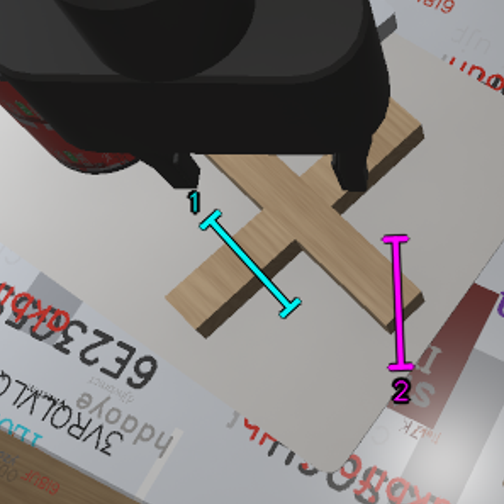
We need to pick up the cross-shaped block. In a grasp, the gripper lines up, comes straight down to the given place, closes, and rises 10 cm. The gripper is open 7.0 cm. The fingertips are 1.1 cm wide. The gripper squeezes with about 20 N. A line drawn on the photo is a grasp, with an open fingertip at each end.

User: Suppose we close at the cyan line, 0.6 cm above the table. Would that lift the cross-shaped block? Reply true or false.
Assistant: true
